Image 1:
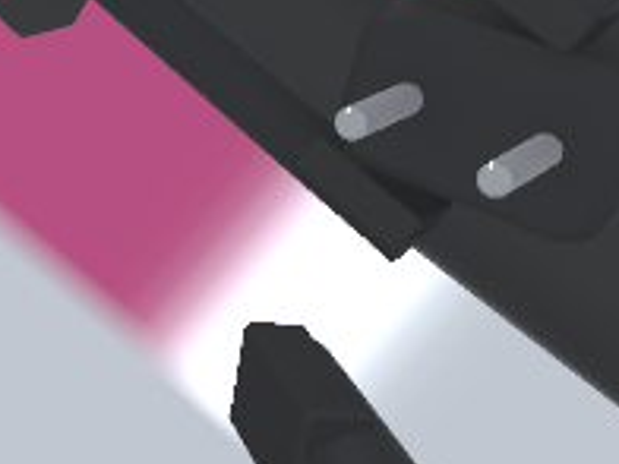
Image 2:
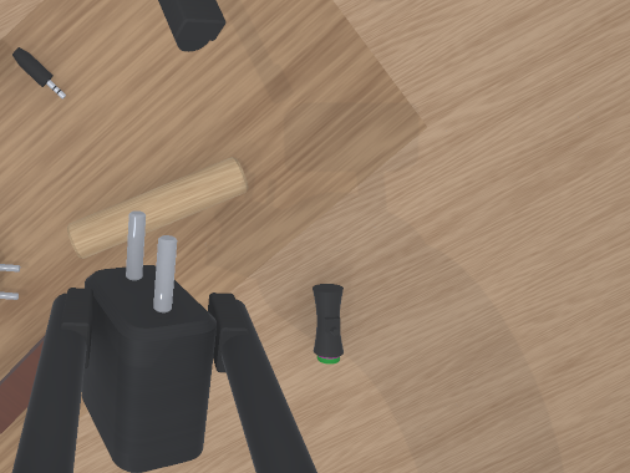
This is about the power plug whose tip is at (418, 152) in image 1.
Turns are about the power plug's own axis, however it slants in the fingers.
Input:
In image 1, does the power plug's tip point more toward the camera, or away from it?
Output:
Toward

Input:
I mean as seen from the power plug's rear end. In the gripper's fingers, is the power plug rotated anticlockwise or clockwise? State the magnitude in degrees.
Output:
Clockwise, 20°

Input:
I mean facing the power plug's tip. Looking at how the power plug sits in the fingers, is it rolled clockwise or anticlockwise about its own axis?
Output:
Anticlockwise

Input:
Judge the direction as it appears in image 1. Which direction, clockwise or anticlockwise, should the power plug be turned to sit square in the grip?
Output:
Clockwise

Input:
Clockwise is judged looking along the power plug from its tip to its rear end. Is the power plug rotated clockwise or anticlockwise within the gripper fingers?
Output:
Anticlockwise
